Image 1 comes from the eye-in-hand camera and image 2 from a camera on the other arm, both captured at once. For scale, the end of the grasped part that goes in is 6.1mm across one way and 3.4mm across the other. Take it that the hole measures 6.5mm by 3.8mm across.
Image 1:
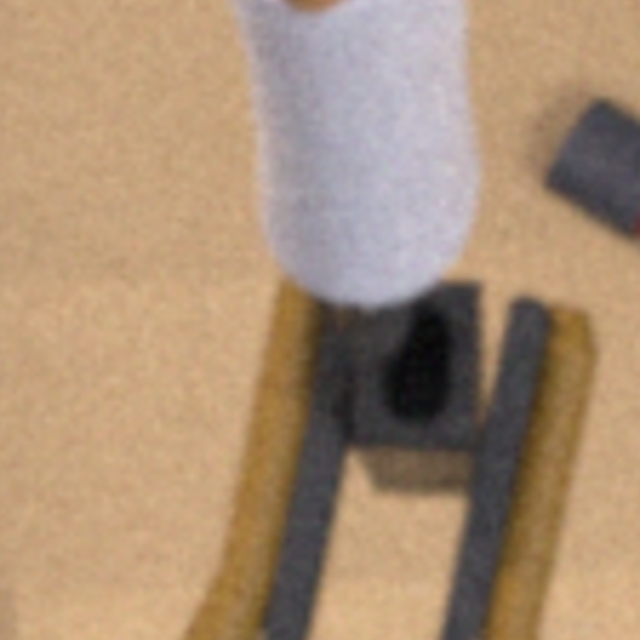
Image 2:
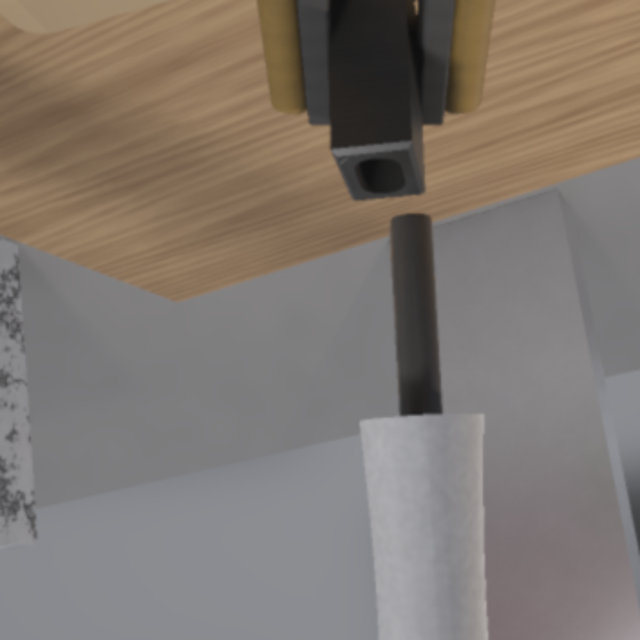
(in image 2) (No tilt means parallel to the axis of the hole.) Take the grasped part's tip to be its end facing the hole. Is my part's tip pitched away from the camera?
No.

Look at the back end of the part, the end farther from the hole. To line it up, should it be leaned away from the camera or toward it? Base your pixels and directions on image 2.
Toward it

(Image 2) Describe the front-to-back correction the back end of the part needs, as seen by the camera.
Leaning toward the camera

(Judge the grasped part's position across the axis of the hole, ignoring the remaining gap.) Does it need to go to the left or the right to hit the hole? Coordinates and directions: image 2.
left

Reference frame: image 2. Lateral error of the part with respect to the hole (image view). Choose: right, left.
Right

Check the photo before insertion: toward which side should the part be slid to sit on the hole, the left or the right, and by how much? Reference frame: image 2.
The left, 2.3 mm

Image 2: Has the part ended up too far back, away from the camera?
Yes
